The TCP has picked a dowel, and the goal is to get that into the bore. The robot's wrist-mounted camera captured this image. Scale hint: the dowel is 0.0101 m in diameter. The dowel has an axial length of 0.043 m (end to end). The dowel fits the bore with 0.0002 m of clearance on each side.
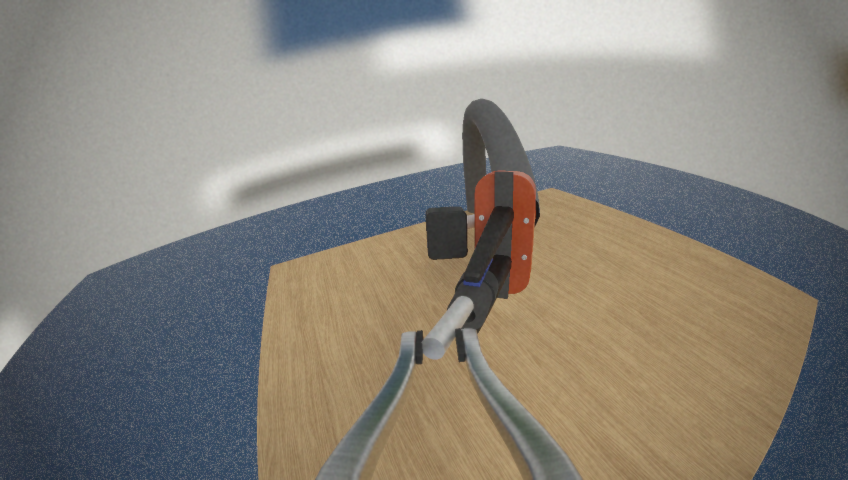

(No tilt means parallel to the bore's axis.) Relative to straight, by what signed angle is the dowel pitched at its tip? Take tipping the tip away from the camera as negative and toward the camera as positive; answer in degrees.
-9.2°
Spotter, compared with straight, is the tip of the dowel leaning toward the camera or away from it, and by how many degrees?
Away from the camera, 9.2°
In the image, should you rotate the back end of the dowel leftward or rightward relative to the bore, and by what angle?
Rightward, 4.7°
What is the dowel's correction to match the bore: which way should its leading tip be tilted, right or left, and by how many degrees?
Left, 4.7 degrees
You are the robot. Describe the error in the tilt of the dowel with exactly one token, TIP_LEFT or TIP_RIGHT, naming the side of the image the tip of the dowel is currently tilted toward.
TIP_RIGHT
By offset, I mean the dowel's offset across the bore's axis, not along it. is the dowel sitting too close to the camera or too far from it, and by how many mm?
too close to the camera, 9 mm
